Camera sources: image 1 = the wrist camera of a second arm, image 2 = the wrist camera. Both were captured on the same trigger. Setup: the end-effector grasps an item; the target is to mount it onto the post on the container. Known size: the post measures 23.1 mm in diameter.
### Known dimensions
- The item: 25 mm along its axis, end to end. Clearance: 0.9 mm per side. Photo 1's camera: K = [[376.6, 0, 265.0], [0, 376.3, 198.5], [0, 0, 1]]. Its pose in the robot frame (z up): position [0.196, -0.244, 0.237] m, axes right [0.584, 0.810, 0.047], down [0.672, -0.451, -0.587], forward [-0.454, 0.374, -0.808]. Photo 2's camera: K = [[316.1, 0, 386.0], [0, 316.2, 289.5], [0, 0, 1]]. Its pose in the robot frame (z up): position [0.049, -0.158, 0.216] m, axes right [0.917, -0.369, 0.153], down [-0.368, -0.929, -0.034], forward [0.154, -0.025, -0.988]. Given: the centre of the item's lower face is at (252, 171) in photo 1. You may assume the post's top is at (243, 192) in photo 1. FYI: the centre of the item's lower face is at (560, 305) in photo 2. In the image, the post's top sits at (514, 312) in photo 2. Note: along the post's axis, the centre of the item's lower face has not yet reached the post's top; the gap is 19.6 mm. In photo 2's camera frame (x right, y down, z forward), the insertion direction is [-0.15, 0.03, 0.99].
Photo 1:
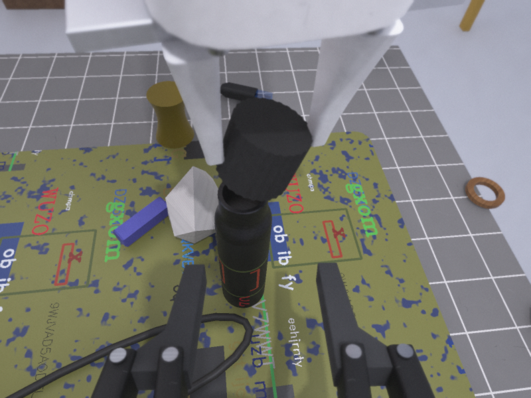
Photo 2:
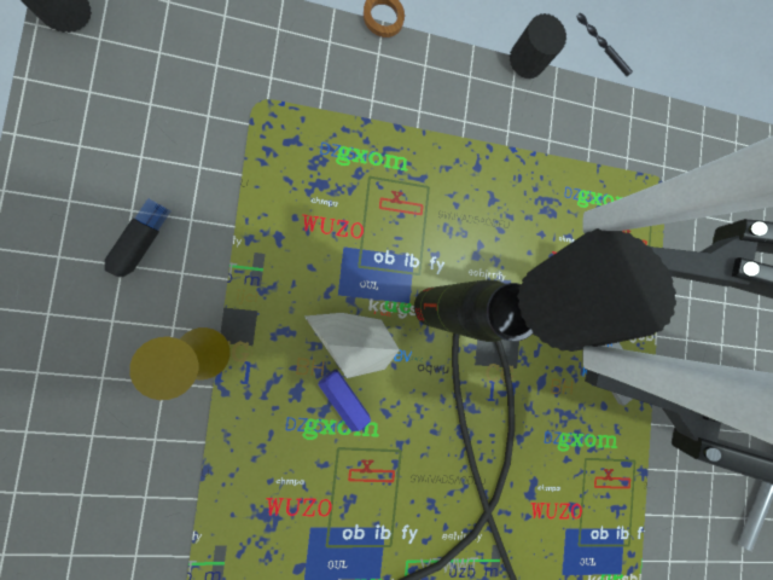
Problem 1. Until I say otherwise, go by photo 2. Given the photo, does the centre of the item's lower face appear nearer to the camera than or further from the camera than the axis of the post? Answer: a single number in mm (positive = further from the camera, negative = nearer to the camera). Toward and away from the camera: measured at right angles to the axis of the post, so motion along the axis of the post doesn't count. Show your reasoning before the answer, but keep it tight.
Photo 2: leading end at (560, 305), post at (514, 312)
Photo 1: leading end at (252, 171), post at (243, 192)
Let g be the gap along the axis, d the offset away from photo 2's camera, and s the offset downward in photo 2
s ≈ -3.0 mm
In photo 2 it looks 14.0 mm out along the axis: 0.51 g + 0.86 d + 0.02 s = 14.0
In photo 1 it looks 8.5 mm out along the axis: 0.6 g - 0.79 d - 0.13 s = 8.5
Solving: g = 19.7 mm, d = 4.7 mm
Answer: +4.7
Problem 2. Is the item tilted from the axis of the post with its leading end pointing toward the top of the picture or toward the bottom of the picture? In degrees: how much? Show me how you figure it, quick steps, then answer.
Leading end at (560, 305)
20 mm back along its center line: (609, 285)
If it were straight, that would be at (612, 306)
The difference has a component of 21.6 px toward the top of the picture
At about 3.68 px/mm, that's 21.6 / 3.68 = 5.9 mm
Its tail end leans asin(5.9 / 20) = 17° that way, so its leading end points toward the bottom of the picture
Answer: 17° down
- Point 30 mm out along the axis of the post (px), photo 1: (243, 145)
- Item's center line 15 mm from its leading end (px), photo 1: (264, 144)
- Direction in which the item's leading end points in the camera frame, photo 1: [-0.33, 0.61, 0.72]
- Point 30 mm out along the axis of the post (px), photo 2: (570, 315)
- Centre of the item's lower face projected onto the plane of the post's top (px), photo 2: (526, 304)
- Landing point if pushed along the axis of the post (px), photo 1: (251, 199)
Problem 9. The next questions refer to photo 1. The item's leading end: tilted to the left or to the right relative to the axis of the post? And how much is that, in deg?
17° left
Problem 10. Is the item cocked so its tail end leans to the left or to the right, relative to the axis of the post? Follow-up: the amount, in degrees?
17° right
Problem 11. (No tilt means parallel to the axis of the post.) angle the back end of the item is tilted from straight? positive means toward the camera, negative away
-4°
